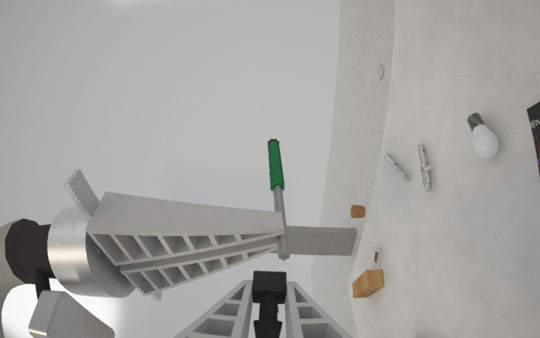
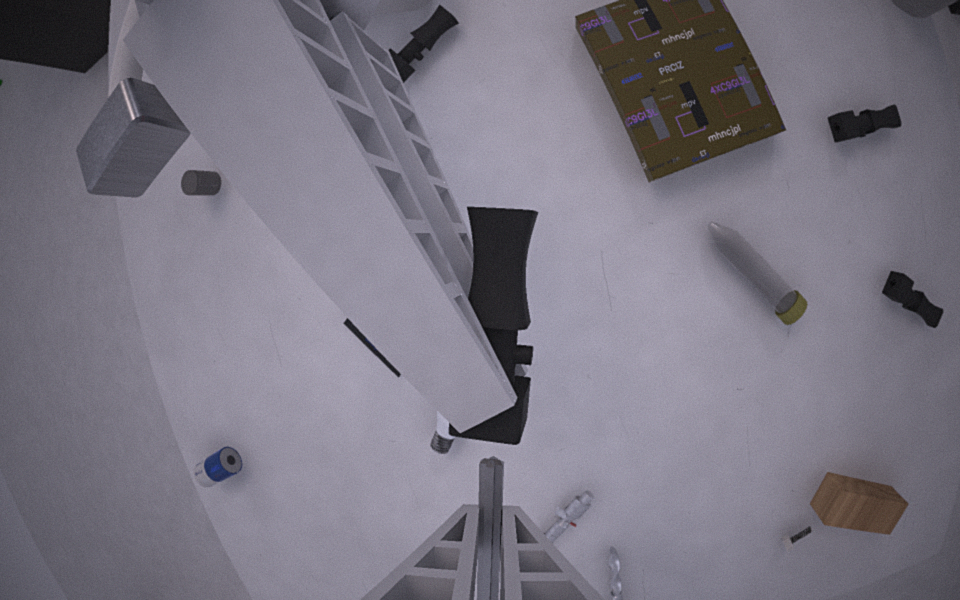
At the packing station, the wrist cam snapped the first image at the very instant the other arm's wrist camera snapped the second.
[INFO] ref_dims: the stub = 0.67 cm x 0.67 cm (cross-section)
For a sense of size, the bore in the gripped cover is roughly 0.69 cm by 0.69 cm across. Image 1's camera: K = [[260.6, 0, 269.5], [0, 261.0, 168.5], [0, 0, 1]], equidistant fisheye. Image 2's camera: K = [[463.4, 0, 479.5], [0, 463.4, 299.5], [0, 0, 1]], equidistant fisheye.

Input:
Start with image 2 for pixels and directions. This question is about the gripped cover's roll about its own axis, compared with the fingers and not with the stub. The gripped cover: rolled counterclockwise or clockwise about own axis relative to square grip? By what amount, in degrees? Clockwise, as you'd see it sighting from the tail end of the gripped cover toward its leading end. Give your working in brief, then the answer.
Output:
Across its leading end, its midline runs from [456, 422] to [523, 431]
Square in the fingers, that would run from [456, 422] to [523, 431]
So it's rolled about 0°
Final answer: 0 degrees
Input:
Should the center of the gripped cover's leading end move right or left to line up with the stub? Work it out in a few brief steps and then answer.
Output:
Leading end at [489, 426], stub at [491, 458]
Gap along the axis ≈ 12.8 mm
Pushed straight on, it lands at [488, 472]
Its miss has a component of 3.0 px left
Scale that way ≈ 3.71 px/mm
Offset = 3.0 / 3.71 = 0.8 mm
Final answer: right
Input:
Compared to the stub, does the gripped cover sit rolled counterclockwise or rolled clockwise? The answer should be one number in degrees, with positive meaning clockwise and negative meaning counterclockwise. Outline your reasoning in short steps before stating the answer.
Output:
Across its leading end, its midline runs from [456, 422] to [523, 431]
Matched to the stub, that would run from [456, 422] to [523, 431]
So it's rolled about 0°
Final answer: 0
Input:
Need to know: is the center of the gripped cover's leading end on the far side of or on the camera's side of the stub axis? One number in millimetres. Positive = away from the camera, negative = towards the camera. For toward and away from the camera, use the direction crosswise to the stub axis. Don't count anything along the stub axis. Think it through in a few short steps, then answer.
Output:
Image 2: leading end at [489, 426], stub at [491, 458]
Image 1: leading end at [269, 278], stub at [284, 258]
Let g be the gap along the axis, d the offset away from image 2's camera, and s the offset to the right in image 2
s ≈ -0.8 mm
In image 2 it looks 8.1 mm out along the axis: 0.91 g + 0.4 d = 8.1
In image 1 it looks -8.8 mm across the axis (right is positive): 1.0 d + 0.07 s = -8.8
Solving: g = 12.7 mm, d = -8.7 mm
Final answer: -8.7
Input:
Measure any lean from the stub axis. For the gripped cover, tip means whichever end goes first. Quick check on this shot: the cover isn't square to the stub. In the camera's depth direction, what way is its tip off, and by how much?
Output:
Away from the camera, 5°
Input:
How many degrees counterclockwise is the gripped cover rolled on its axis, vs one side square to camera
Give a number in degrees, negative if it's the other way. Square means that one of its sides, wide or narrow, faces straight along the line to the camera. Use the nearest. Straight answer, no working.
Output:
-9
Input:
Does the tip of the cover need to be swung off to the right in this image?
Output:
Yes.
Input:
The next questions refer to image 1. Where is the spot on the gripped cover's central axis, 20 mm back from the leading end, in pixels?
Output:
[268, 312]
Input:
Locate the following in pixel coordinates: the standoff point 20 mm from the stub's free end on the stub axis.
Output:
[286, 288]
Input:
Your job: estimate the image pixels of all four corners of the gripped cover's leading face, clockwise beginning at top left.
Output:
[253, 270], [286, 271], [284, 285], [254, 284]
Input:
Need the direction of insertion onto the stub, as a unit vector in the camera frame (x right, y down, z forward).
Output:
[-0.04, -0.57, 0.82]
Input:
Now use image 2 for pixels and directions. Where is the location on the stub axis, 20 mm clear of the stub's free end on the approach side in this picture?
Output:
[493, 390]
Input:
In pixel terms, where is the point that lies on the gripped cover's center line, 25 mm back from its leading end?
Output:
[496, 331]
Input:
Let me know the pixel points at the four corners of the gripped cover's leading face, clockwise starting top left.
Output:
[464, 410], [527, 418], [519, 446], [447, 436]
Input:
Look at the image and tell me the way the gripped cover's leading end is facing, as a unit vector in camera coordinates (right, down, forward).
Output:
[-0.06, 0.99, 0.15]
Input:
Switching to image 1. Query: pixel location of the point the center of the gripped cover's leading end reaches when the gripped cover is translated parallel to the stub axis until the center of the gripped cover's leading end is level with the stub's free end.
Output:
[268, 259]
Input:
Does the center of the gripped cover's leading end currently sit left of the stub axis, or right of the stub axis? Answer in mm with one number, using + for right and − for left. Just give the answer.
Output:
-8.8
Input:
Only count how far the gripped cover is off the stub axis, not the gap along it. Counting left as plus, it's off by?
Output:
8.8 mm
